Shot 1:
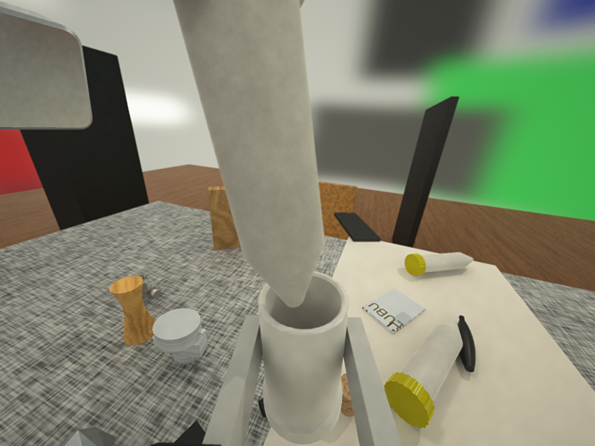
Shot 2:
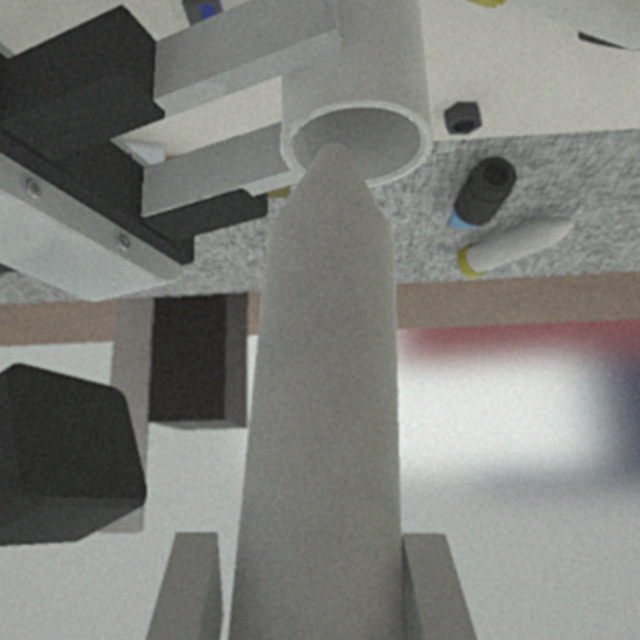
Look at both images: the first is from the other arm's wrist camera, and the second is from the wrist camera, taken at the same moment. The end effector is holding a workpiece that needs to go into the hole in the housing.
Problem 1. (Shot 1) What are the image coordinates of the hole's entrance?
(303, 295)
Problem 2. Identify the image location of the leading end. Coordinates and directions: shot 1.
(294, 300)
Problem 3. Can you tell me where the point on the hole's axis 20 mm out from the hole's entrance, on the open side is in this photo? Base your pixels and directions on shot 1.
(303, 247)
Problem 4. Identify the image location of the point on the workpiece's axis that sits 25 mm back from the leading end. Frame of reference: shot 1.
(282, 237)
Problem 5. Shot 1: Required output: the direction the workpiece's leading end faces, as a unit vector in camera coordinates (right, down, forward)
[0.14, 0.91, 0.39]
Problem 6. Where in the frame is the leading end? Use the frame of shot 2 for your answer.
(333, 152)
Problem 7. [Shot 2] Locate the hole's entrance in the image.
(356, 151)
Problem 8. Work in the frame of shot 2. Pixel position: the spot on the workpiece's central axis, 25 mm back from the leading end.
(330, 251)
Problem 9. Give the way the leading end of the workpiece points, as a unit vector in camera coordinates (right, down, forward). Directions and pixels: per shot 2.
[0.07, -0.88, 0.47]
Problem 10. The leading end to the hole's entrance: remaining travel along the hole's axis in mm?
1.2 mm
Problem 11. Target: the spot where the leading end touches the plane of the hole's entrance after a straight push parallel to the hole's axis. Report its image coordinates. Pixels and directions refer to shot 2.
(333, 148)
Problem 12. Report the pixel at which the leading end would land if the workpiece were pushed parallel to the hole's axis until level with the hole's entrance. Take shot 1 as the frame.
(294, 303)
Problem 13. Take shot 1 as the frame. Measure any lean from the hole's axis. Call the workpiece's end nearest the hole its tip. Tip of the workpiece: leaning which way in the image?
Right
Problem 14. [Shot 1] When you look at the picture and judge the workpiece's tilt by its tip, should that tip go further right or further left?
The tip should go further left.
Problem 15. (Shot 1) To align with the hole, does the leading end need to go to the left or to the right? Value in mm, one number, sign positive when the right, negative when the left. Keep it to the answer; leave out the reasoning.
3.2
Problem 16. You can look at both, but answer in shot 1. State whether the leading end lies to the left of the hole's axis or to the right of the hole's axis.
left
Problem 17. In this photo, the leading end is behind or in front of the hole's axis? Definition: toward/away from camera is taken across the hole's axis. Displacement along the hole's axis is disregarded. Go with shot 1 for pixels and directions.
in front
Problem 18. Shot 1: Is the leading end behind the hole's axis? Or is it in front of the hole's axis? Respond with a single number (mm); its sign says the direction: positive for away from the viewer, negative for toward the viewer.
-4.0
